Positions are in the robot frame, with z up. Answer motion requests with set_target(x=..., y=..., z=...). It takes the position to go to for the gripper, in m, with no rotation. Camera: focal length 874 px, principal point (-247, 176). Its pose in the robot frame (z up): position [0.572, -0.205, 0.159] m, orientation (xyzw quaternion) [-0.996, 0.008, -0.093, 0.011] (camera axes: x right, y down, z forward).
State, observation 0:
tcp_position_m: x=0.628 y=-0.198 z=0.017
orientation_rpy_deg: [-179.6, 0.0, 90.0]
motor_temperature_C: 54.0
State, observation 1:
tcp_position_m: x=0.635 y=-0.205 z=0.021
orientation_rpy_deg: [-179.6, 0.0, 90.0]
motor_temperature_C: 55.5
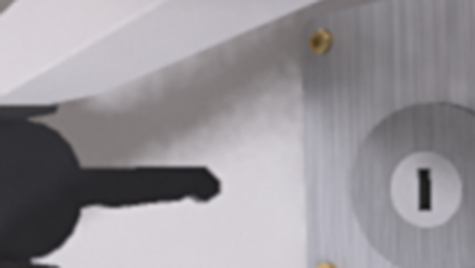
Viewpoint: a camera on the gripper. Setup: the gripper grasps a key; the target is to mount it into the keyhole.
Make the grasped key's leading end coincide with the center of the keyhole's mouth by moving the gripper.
set_target(x=0.674, y=-0.206, z=0.024)
